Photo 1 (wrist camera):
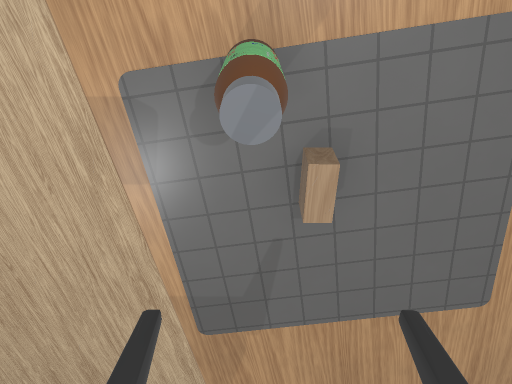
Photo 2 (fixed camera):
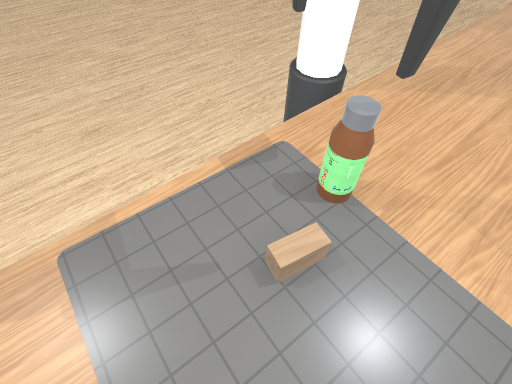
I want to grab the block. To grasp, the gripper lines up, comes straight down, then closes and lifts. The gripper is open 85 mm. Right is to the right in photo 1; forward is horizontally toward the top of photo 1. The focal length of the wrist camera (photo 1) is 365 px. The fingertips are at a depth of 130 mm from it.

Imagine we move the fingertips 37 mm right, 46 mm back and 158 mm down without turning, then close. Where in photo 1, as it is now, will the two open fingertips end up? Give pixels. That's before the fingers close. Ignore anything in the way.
[259, 199] and [365, 200]

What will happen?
It's held firmly, and lifts cleanly.
